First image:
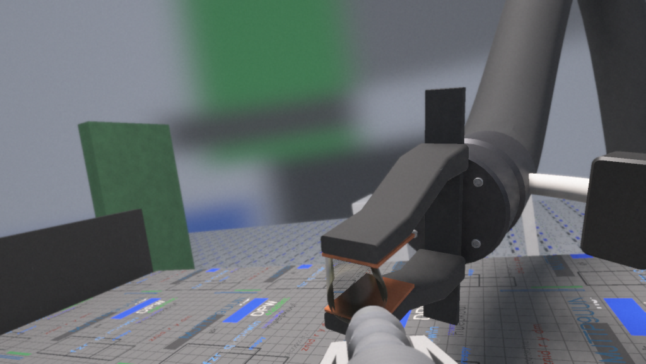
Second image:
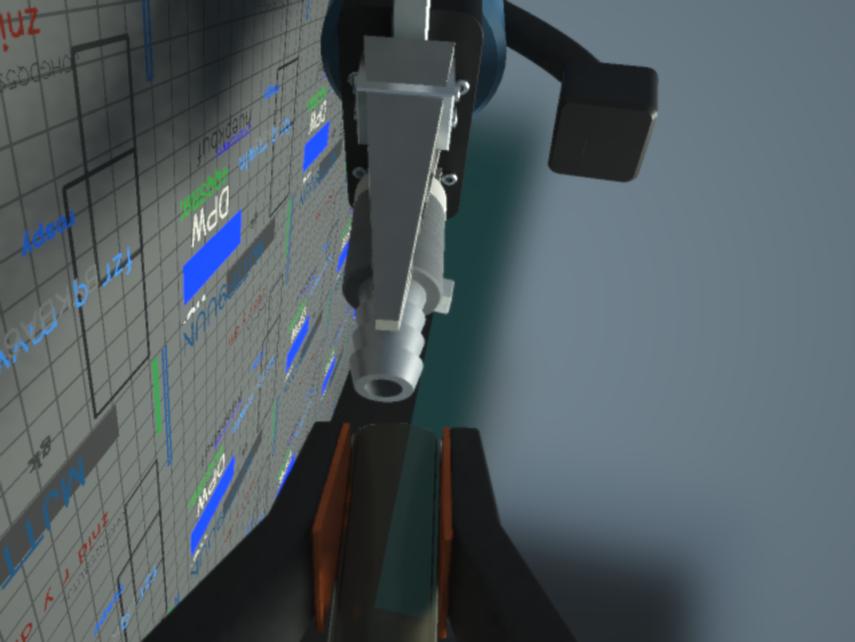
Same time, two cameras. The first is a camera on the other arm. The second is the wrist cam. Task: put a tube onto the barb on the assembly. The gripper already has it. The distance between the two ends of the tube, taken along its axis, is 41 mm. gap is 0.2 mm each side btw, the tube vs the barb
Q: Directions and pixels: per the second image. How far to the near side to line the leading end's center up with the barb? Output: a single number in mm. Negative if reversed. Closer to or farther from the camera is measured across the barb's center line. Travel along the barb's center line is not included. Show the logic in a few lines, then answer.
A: The second image: leading end at (396, 440), barb at (383, 388)
The first image: leading end at (357, 297), barb at (372, 326)
Let g be the gap along the axis, d the offset away from the second image's camera, and s the offset to the right in the second image
s ≈ 3.7 mm
In the second image it looks 10.8 mm out along the axis: 0.89 g + 0.46 d - 0.01 s = 10.8
In the first image it looks -2.3 mm across the axis (right is positive): -0.99 d + 0.14 s = -2.3
Solving: g = 10.7 mm, d = 2.8 mm
=> 2.8
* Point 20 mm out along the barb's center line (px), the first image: (363, 292)
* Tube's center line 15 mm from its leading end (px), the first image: (353, 276)
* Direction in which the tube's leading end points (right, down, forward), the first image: [0.01, 0.19, -0.98]
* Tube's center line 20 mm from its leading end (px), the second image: (390, 538)
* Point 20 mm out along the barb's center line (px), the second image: (375, 478)
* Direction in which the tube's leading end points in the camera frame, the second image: [0.04, -0.82, 0.57]
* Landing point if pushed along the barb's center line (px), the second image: (400, 395)
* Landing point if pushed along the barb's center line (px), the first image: (361, 315)
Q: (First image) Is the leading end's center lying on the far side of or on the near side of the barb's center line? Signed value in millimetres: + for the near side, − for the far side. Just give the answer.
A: 4.0
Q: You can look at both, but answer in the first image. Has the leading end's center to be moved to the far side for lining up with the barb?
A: Yes
